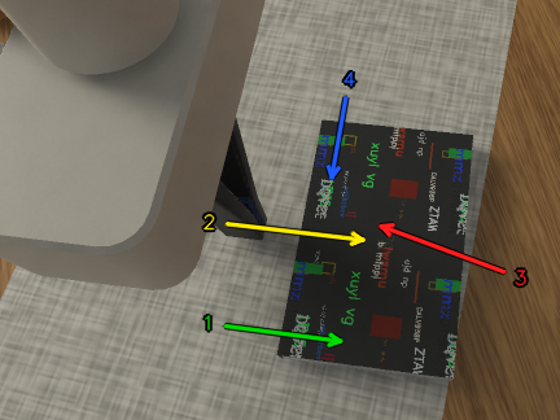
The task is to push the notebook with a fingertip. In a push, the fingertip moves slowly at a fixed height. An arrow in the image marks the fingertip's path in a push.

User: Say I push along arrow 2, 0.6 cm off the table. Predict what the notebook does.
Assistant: It slides along with almost no turn.
